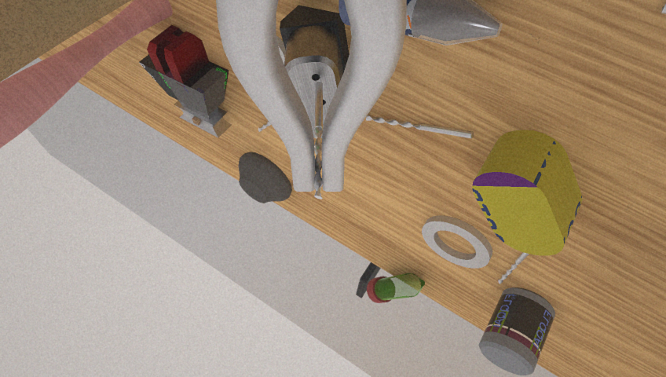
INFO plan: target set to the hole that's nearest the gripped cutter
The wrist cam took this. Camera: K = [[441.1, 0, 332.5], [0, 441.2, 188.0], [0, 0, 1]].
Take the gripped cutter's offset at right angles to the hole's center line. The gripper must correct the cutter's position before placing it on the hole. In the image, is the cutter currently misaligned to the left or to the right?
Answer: To the right
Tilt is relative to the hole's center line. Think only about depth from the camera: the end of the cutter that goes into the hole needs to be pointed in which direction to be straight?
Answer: Away from the camera
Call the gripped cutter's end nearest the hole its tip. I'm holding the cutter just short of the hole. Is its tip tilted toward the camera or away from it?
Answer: Toward the camera.
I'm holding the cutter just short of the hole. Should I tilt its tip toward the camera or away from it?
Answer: Away from the camera.
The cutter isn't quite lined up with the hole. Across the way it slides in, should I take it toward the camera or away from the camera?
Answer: toward
